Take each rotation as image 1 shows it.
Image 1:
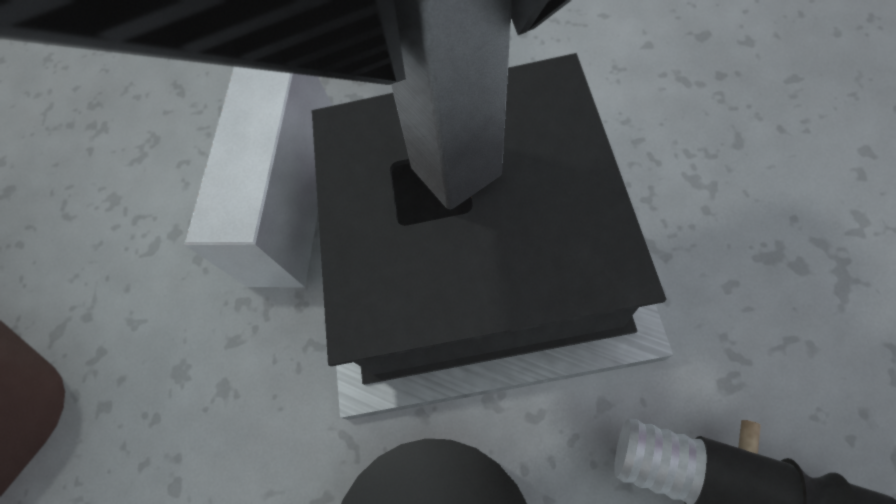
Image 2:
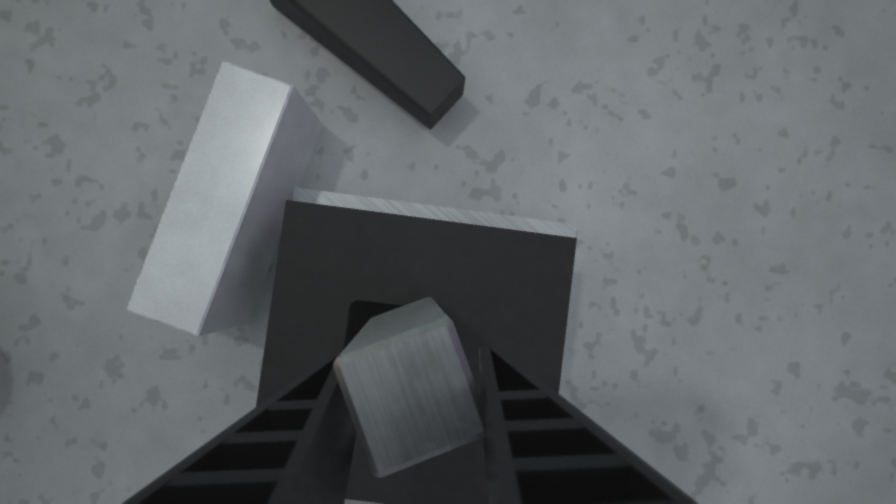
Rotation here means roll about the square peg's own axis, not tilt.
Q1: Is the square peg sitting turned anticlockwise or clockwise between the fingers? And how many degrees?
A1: Anticlockwise, 17.5°
